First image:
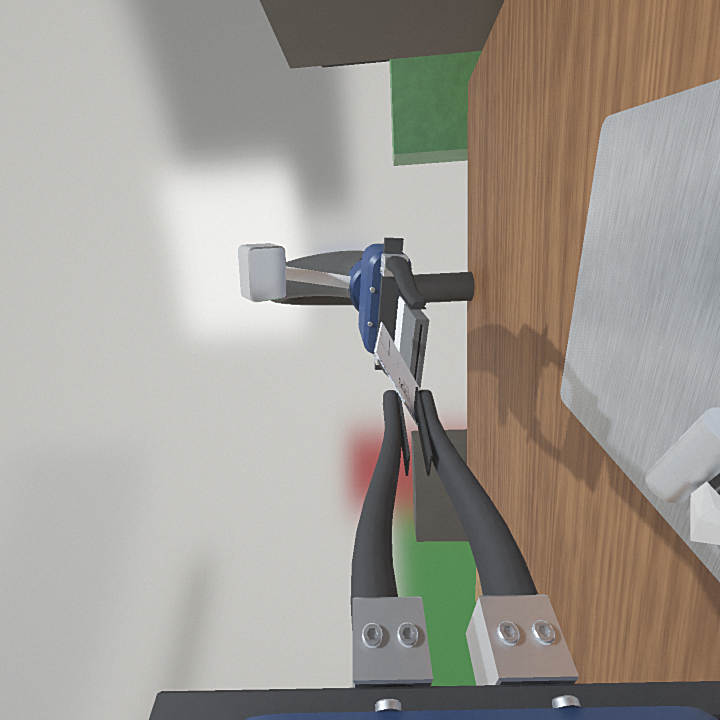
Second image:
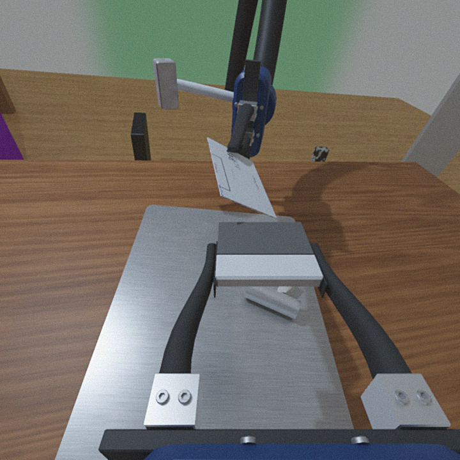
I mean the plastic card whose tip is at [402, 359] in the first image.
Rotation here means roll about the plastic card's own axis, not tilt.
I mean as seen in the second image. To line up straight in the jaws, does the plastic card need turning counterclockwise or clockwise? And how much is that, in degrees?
30° counterclockwise
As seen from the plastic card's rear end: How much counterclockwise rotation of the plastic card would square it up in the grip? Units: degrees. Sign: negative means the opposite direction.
-30
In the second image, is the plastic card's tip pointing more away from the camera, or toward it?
Toward
